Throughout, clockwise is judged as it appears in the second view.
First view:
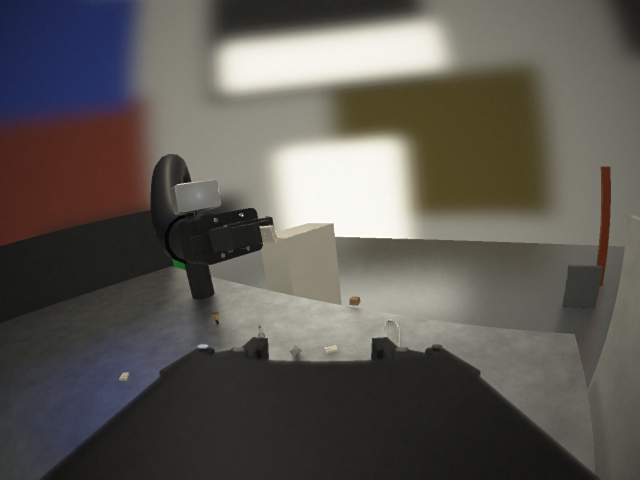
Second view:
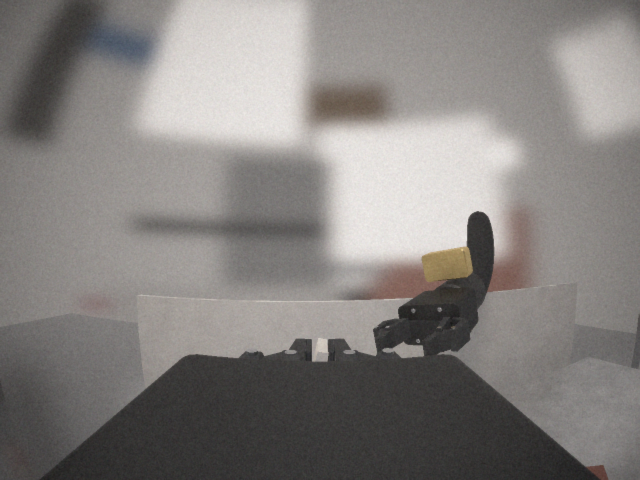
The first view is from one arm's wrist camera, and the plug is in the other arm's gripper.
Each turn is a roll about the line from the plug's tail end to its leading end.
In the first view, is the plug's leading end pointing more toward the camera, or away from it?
Toward

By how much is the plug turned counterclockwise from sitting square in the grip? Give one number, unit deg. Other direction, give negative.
-11.8
